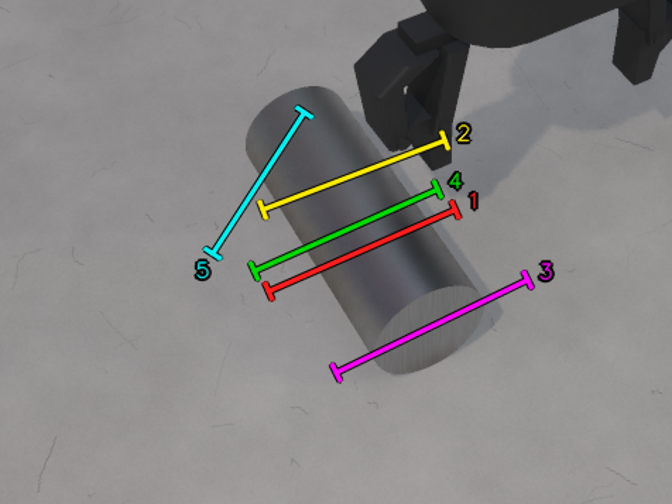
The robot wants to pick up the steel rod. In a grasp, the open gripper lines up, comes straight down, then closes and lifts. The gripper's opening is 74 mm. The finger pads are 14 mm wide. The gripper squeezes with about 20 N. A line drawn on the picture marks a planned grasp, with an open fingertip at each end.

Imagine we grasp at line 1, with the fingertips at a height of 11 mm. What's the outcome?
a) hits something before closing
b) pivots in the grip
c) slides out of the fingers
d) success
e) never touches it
d
